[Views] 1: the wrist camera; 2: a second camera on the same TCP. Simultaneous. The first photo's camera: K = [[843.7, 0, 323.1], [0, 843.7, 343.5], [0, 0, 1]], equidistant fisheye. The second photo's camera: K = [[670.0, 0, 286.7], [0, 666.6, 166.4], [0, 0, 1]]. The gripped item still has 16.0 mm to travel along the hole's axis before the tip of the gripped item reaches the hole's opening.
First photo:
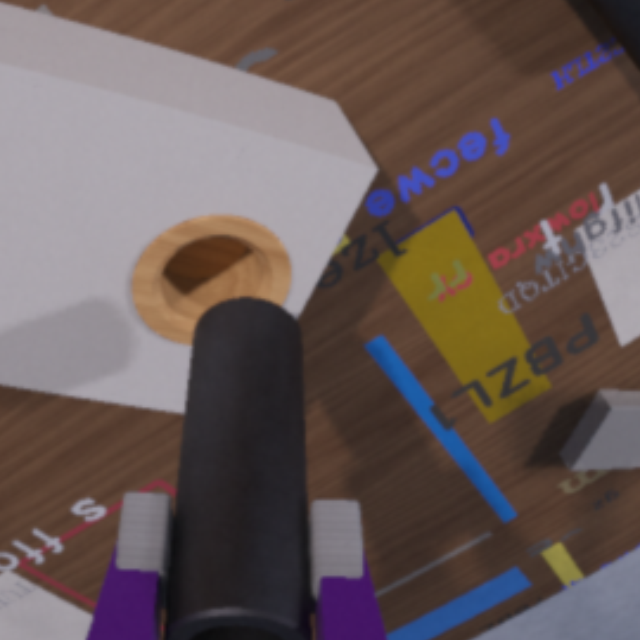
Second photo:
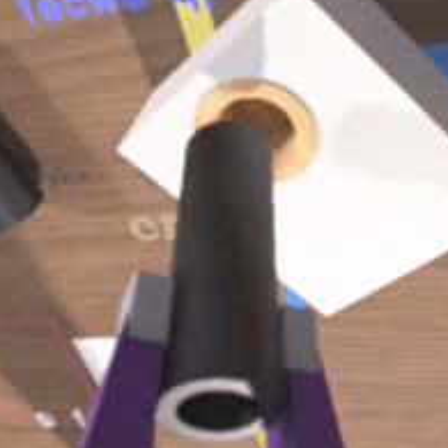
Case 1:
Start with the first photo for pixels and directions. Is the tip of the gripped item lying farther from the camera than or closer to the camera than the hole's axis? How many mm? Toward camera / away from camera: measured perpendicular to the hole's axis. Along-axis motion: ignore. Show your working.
The first photo: tip at (247, 339), hole at (213, 286)
The second photo: tip at (228, 154), hole at (254, 135)
Let g be the gap along the axis, d the offset away from the first photo's camera, and s the offset to the right in the first photo
s ≈ 4.2 mm
In the first photo it looks 12.8 mm out along the axis: 0.62 g + 0.79 d - 0.01 s = 12.8
In the second photo it looks 7.0 mm out along the axis: 0.59 g - 0.8 d + 0.1 s = 7.0
Solving: g = 16.1 mm, d = 3.6 mm
So: farther, 3.6 mm
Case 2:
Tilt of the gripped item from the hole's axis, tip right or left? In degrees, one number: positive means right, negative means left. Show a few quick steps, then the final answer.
Tip at (247, 339)
50 mm back along its center line: (240, 534)
If it were straight, that would be at (303, 529)
The difference has a component of 61.9 px left
At about 5.87 px/mm, that's 61.9 / 5.87 = 10.5 mm
Its rear end leans asin(10.5 / 50) = 12° that way, so its tip points right
So: 12
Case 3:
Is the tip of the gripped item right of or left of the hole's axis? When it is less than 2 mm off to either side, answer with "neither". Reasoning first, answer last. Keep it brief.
Tip at (247, 339), hole at (213, 286)
Gap along the axis ≈ 16.0 mm
Pushed straight in, it lands at (234, 293)
Its miss has a component of 18.6 px right
Scale that way ≈ 4.47 px/mm
Offset = 18.6 / 4.47 = 4.2 mm
So: right
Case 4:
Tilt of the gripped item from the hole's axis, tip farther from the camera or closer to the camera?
farther
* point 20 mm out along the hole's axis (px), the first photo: (228, 344)
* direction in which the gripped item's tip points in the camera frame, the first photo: [-0.04, -0.66, 0.75]
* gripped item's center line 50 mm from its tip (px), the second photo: (222, 311)
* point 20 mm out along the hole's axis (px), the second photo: (239, 178)
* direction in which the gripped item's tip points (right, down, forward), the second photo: [-0.04, -0.66, 0.75]
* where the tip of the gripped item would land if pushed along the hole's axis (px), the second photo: (242, 121)
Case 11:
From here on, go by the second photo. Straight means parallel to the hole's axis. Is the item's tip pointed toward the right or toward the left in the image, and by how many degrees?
Toward the left, 12°
